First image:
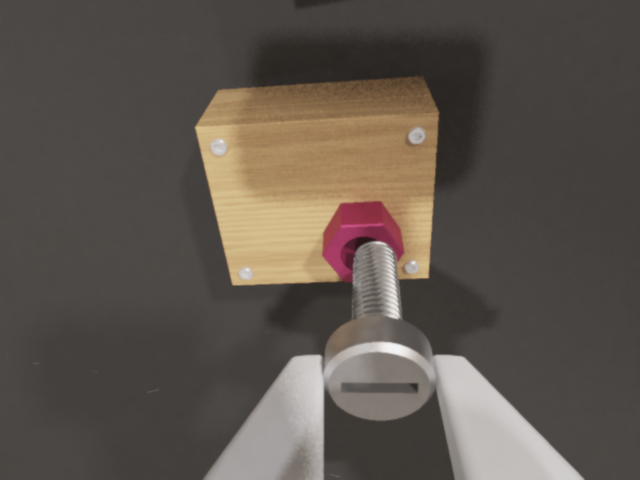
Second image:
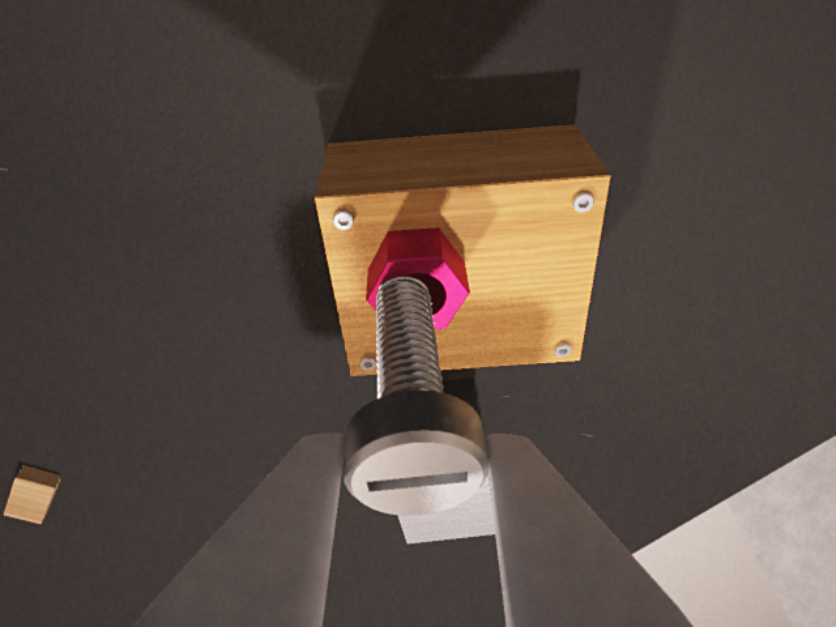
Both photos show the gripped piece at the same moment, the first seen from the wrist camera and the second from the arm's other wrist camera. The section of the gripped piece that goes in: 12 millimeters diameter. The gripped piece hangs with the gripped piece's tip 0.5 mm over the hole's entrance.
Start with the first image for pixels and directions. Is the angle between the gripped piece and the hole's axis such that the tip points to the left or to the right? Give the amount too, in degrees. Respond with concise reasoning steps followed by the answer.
Tip at (375, 258)
30 mm back along its center line: (377, 334)
If it were straight, that would be at (382, 338)
The difference has a component of 4.8 px to the left
At about 4.42 px/mm, that's 4.8 / 4.42 = 1.1 mm
Its tail end leans asin(1.1 / 30) = 2° that way, so its tip points to the right
So: right, 2 degrees

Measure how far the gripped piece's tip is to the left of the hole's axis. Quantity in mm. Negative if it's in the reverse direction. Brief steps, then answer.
Tip at (375, 258), hole at (363, 255)
Gap along the axis ≈ 0.5 mm
Pushed straight in, it lands at (374, 257)
Its miss has a component of 11.5 px to the right
Scale that way ≈ 3.61 px/mm
Offset = 11.5 / 3.61 = 3.2 mm
So: -3.2

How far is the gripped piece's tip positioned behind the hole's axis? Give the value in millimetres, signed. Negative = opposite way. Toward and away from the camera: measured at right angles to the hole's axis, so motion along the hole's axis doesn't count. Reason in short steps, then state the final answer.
The first image: tip at (375, 258), hole at (363, 255)
The second image: tip at (402, 296), hole at (417, 297)
Let g be the gap along the axis, d the offset away from the first image's camera, and s the offset to the right in the first image
s ≈ 3.2 mm
In the first image it looks 1.0 mm out along the axis: 0.6 g + 0.8 d - 0.02 s = 1.0
In the second image it looks -0.3 mm out along the axis: 0.6 g - 0.8 d + 0.05 s = -0.3
Solving: g = 0.5 mm, d = 1.0 mm
So: 1.0

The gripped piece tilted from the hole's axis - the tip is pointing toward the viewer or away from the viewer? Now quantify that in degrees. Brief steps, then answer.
If it were straight, the gripped piece would be seen about 38° from end-on
It's seen about 35° from end-on
Its tail end leans 38 - 35 = 3° toward the viewer, so its tip points away from the viewer
So: away, 3 degrees
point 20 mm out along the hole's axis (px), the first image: (366, 304)
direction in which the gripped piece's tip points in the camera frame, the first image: [0.08, -0.54, 0.84]
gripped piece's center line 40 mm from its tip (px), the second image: (415, 452)
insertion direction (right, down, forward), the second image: [-0.03, -0.63, 0.78]
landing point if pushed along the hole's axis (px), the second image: (402, 295)

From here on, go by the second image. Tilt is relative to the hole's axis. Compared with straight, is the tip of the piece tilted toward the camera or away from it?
The tip is tilted 2° toward the camera.

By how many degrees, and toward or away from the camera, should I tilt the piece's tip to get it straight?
2 degrees, away from the camera.
